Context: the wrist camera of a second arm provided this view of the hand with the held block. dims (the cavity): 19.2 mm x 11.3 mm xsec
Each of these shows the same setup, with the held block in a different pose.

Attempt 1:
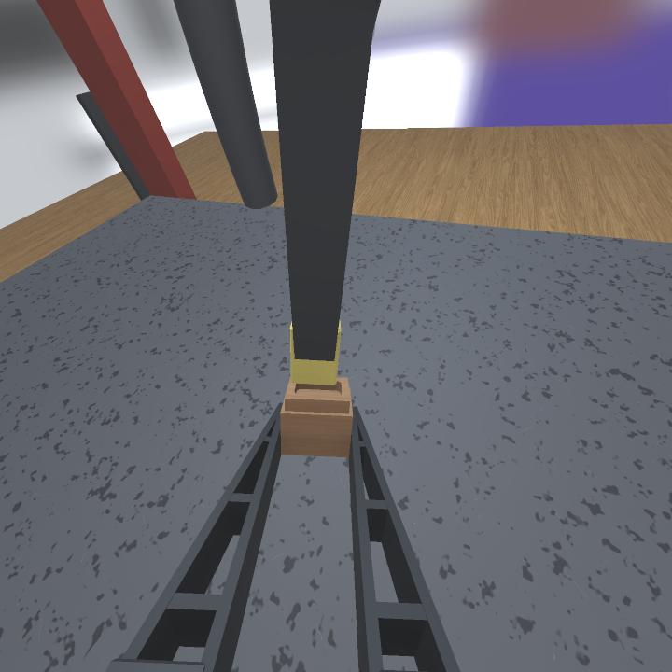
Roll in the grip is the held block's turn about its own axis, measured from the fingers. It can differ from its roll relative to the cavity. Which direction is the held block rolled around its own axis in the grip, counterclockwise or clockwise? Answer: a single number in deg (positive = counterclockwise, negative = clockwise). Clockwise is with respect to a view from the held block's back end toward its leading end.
0.0
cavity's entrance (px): (318, 387)
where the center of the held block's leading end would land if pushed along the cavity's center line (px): (313, 388)
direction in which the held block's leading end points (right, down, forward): [-0.06, 0.86, 0.51]

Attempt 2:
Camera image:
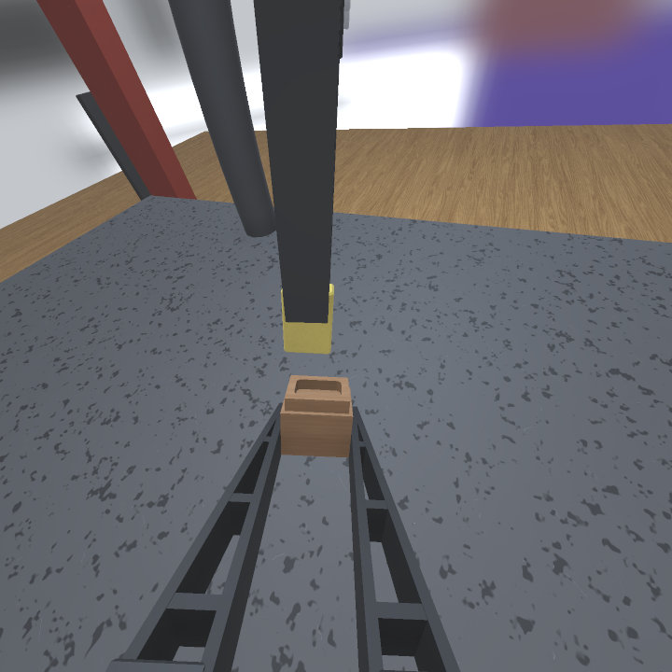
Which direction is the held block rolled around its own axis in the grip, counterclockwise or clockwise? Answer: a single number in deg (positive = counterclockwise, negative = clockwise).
0.0
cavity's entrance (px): (318, 387)
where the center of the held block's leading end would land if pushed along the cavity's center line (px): (307, 386)
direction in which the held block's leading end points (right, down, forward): [-0.05, 0.86, 0.51]

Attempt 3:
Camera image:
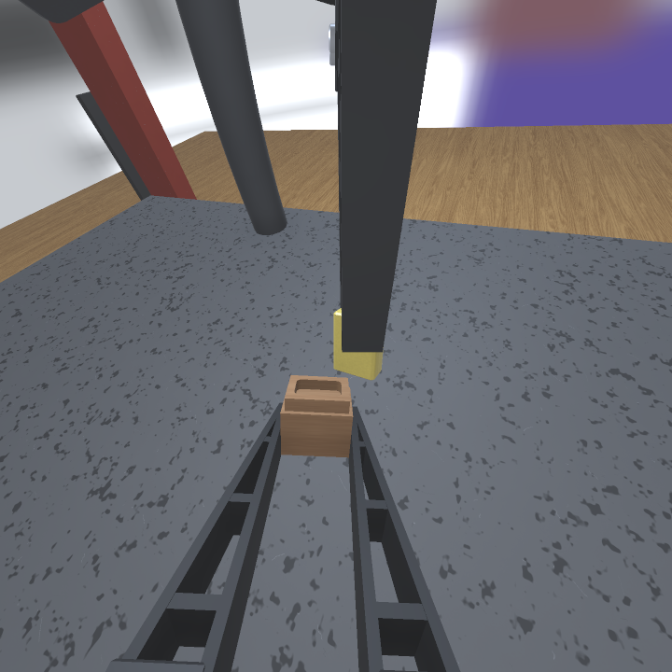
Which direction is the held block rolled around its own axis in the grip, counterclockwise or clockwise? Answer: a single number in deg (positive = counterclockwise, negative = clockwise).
-29.2
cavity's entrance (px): (318, 387)
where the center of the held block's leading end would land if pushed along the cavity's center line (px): (355, 388)
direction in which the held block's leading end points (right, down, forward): [0.00, 0.90, 0.43]

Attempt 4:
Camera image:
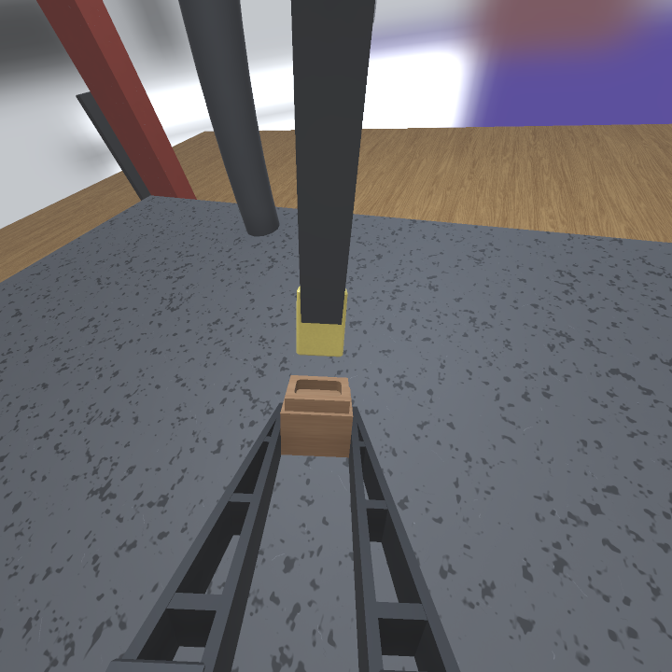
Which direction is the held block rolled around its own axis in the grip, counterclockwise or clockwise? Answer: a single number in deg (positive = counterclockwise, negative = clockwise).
0.0
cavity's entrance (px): (318, 387)
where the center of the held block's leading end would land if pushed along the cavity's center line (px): (318, 387)
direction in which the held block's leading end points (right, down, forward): [-0.05, 0.92, 0.38]

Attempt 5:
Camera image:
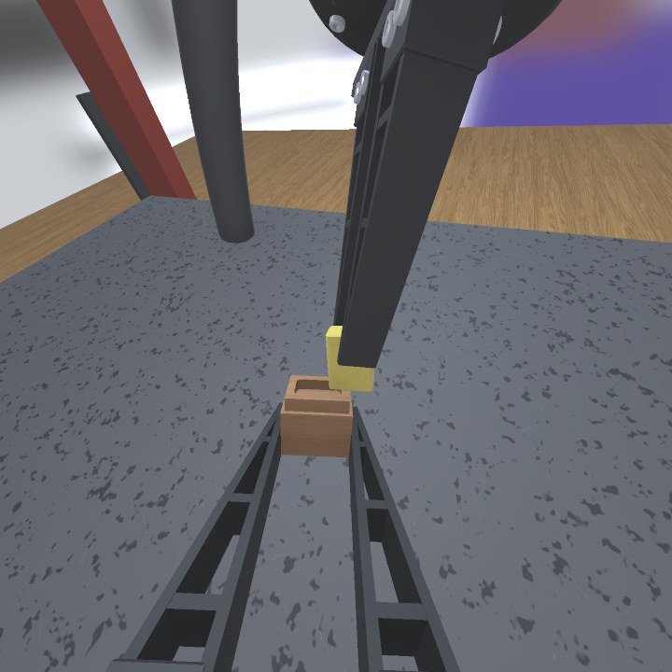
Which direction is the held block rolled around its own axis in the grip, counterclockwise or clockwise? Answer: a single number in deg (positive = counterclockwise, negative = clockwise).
-18.7
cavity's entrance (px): (318, 387)
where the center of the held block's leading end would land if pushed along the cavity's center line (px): (351, 387)
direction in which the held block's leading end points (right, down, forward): [0.05, 0.91, 0.41]
